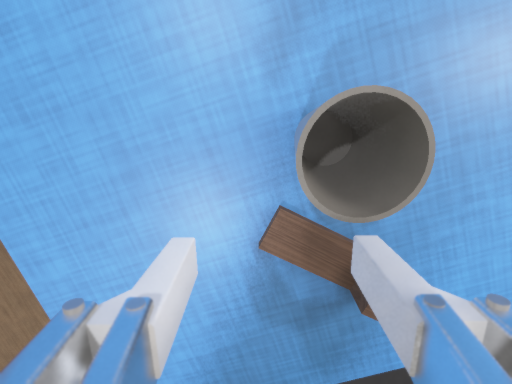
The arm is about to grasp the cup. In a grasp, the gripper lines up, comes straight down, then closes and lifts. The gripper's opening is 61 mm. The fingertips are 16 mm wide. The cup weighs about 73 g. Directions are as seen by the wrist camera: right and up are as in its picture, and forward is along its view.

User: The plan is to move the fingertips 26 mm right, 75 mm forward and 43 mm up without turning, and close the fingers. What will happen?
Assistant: It's held firmly, and lifts cleanly.

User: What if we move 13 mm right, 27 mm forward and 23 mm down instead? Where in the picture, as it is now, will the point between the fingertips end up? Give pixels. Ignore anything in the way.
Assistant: (297, 291)

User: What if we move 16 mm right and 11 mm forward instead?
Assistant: (310, 250)

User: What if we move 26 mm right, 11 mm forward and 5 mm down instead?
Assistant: (333, 262)

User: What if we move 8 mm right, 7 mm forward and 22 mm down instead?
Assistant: (291, 304)

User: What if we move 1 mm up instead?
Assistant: (274, 253)

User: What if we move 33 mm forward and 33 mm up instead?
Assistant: (270, 175)

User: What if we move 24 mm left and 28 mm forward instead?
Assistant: (220, 243)

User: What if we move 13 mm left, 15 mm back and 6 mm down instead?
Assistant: (239, 282)
